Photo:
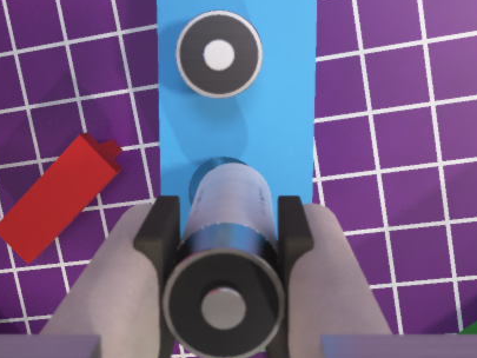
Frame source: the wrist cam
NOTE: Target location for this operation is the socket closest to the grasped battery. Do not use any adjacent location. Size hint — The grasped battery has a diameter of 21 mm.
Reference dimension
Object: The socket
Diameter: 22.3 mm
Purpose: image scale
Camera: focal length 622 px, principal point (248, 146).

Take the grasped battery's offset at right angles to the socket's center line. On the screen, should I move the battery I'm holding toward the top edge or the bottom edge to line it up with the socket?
bottom
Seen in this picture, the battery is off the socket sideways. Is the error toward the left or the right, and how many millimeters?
Toward the right, 3.0 mm
